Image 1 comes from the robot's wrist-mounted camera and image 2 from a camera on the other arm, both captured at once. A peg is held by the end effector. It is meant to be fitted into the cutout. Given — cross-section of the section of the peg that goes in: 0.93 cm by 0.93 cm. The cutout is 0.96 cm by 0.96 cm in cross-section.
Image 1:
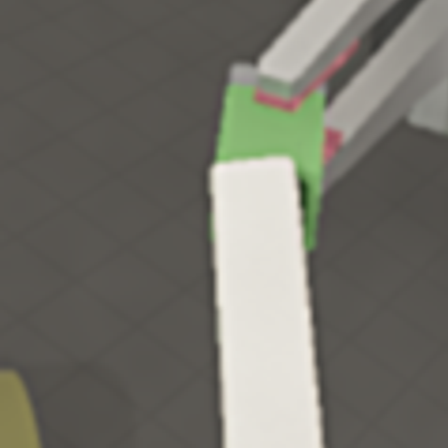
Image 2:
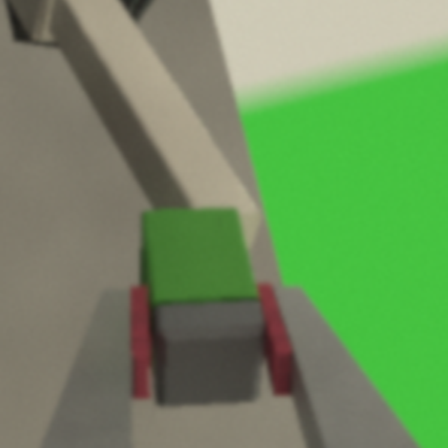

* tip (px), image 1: [255, 184]
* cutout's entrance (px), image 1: [265, 208]
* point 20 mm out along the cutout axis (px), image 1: [255, 315]
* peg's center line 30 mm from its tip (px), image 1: [272, 411]
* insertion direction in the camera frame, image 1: [-0.04, -0.57, 0.82]
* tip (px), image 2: [223, 241]
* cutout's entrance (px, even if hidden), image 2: [188, 245]
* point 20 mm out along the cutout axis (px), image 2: [172, 158]
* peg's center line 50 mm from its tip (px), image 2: [89, 25]
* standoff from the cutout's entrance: 2.4 mm
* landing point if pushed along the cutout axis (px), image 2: [226, 252]
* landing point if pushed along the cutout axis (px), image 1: [256, 173]
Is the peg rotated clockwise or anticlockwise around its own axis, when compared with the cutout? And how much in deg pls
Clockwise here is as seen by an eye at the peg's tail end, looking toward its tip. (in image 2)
anticlockwise, 9.7°
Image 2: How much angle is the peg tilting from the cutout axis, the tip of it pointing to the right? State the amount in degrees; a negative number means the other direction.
15.7
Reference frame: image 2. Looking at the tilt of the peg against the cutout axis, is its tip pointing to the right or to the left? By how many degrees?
right, 15.7°
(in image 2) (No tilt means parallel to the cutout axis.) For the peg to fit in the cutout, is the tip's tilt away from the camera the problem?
Yes
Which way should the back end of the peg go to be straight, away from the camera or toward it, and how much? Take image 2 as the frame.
Away from the camera, 11.6 degrees.
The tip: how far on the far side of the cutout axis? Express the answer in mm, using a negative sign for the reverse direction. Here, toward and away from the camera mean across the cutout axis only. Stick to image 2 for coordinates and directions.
2.4
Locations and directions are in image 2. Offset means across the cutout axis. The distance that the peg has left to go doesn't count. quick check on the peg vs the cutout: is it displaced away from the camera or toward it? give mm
away from the camera, 2.4 mm
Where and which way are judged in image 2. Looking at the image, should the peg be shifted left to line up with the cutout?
Yes
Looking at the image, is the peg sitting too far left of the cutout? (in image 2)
No
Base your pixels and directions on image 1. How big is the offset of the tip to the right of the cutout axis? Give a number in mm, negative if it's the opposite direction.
-1.5
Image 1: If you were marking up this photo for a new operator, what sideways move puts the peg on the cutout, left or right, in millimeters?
Right, 1.5 mm
